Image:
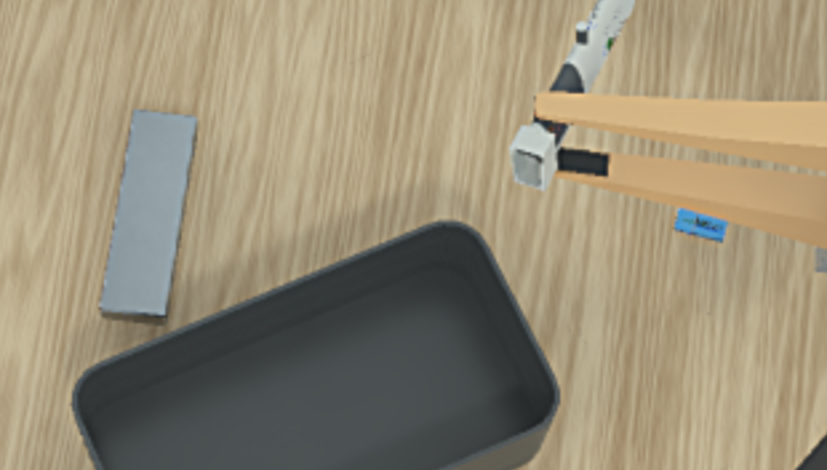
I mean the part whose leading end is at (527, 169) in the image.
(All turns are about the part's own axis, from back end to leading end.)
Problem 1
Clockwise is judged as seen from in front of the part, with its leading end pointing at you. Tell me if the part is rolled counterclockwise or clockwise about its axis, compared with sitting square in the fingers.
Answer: Counterclockwise
